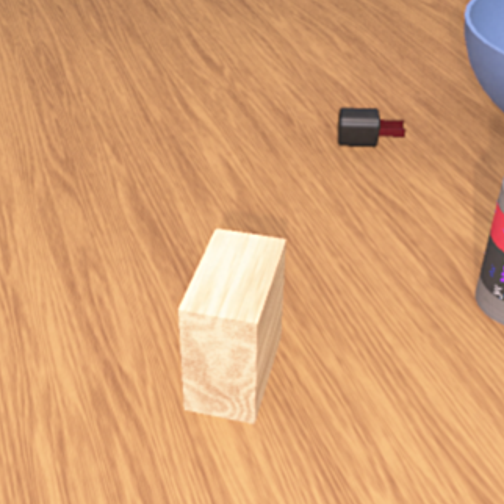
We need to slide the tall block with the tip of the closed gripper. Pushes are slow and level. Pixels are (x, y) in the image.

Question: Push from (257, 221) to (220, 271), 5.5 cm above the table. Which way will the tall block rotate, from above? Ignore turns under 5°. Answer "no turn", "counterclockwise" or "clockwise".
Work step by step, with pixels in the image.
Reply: In the image, it goes mostly down.
The center of mass is at (235, 324). Projected to the push's height, it's at (234, 288).
The push's line passes left of the center of mass.
Pushing down, left of the center of mass, turns it counterclockwise.
Answer: counterclockwise
